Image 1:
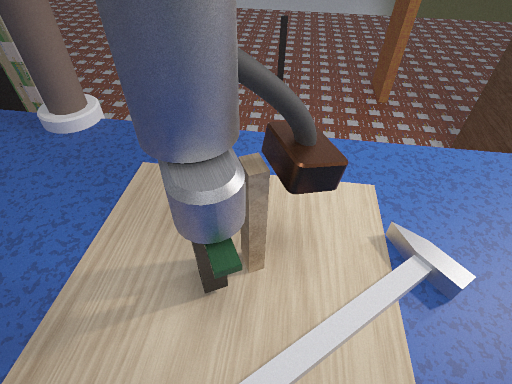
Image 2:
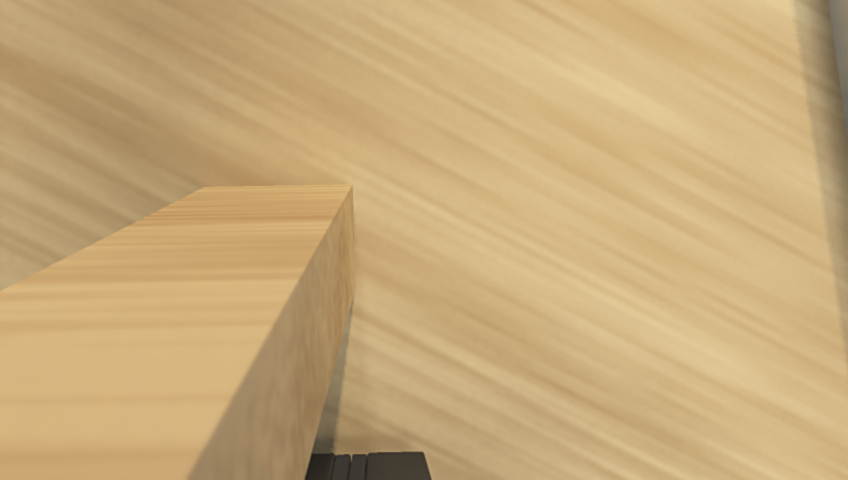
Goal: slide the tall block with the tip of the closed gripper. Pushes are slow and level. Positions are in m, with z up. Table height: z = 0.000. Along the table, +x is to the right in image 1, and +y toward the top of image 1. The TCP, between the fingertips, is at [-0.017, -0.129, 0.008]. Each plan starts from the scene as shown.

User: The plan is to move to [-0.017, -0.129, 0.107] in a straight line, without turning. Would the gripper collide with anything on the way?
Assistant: No

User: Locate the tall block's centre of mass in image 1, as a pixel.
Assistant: [253, 220]

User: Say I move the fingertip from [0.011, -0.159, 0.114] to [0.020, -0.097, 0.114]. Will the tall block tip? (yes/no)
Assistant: yes
